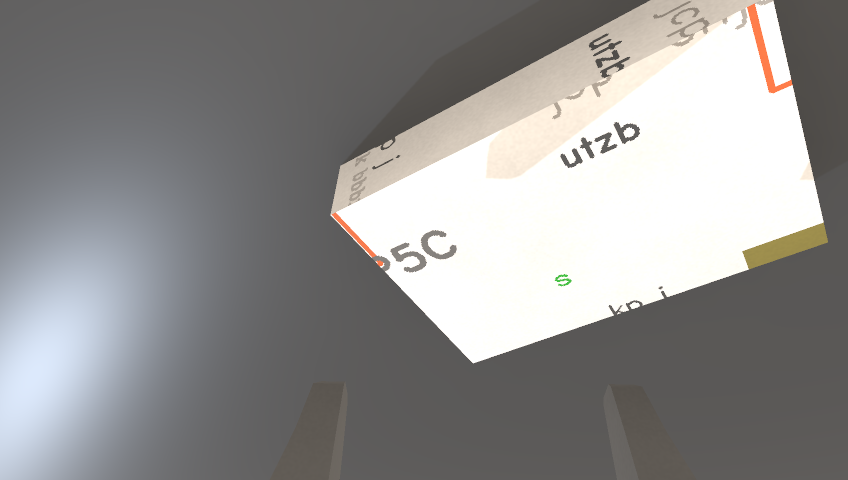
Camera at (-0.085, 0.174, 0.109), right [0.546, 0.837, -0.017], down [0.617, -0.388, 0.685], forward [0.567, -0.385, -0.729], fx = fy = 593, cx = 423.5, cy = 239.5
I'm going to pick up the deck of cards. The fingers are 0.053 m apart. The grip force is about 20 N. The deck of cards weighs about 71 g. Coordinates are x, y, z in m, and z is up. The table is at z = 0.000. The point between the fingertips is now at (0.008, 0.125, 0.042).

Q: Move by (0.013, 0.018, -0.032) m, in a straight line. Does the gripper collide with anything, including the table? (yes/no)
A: yes
